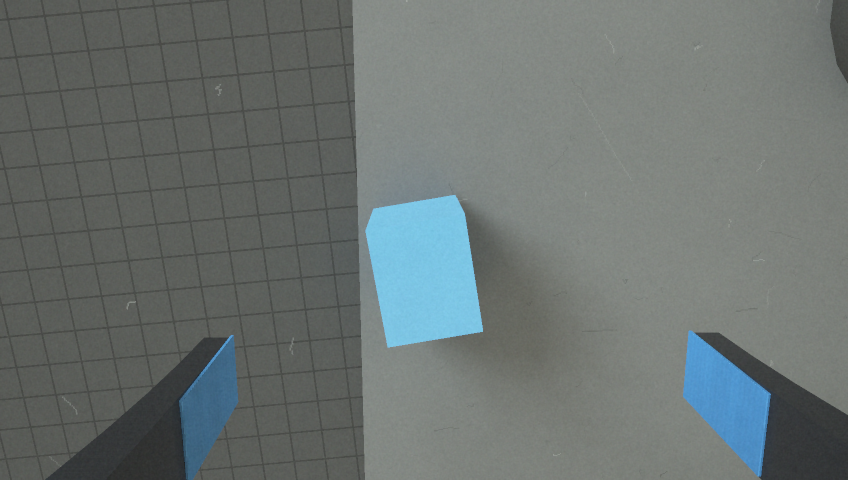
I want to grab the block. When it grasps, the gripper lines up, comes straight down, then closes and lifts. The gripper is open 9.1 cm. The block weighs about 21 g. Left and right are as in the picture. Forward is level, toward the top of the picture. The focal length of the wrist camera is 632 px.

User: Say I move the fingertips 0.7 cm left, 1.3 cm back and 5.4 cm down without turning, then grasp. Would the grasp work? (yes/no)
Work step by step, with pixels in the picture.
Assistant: Open fingertips: (266, 333) and (581, 330)
Their height above the table: 0.7 cm
Way in: clear.
The fingers overlap it by 2.6 cm from their tips.
They only catch its edge, so the first finger pushes it aside.
Answer: no
